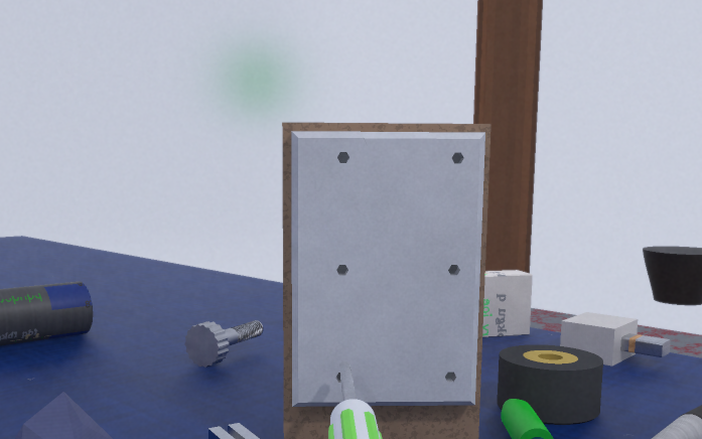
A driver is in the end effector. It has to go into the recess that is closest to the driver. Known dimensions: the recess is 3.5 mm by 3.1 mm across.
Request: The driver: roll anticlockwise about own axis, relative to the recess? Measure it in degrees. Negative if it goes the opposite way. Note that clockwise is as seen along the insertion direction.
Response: -16
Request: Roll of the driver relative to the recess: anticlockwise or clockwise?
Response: Clockwise
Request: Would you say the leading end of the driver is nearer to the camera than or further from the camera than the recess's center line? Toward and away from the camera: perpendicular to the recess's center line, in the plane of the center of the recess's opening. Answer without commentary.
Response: Nearer
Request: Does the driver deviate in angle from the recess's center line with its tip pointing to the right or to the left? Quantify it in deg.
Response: 1 degree right
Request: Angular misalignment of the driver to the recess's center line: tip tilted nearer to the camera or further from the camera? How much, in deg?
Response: 0 degrees
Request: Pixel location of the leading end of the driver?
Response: (344,365)
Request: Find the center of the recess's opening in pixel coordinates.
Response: (341,377)
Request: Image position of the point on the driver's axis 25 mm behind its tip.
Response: (348,393)
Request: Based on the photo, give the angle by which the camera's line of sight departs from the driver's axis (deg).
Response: 16
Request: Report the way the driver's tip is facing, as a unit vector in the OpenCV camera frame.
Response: [-0.02, -0.17, 0.98]
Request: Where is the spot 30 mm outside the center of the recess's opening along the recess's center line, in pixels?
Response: (348,411)
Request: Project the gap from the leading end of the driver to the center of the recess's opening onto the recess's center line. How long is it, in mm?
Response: 6.6 mm
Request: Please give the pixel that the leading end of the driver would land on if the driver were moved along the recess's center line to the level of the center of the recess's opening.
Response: (343,359)
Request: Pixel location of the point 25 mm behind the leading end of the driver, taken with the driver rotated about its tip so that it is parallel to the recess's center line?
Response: (350,392)
